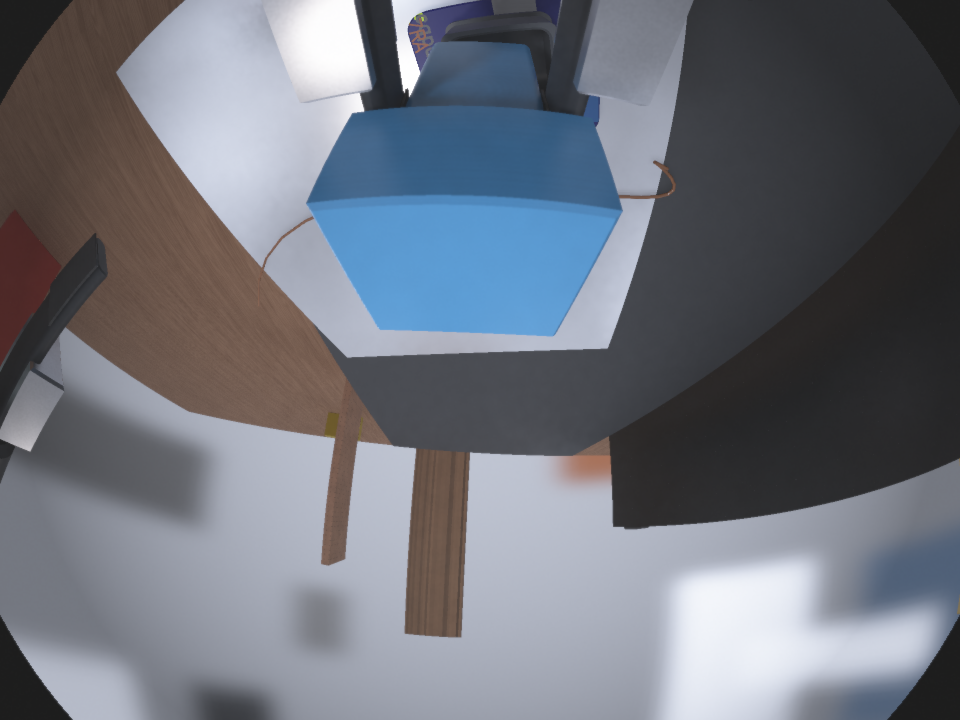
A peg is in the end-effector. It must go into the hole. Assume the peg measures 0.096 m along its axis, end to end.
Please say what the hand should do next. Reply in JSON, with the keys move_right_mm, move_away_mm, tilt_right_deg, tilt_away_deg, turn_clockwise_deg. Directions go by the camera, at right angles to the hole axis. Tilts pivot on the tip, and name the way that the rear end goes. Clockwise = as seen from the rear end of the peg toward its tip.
{"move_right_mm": 9.7, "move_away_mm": -1.3, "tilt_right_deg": 0, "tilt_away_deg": -8, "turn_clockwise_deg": -12}

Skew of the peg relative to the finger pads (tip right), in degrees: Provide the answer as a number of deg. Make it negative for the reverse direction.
+2.3
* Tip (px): [480, 80]
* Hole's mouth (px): [505, 74]
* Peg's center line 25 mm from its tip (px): [477, 109]
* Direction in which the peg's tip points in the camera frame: [0.04, -0.95, 0.32]
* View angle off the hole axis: 15.2 degrees
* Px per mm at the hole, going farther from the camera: 2.2
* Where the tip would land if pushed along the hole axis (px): [480, 76]
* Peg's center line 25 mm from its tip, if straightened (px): [477, 100]
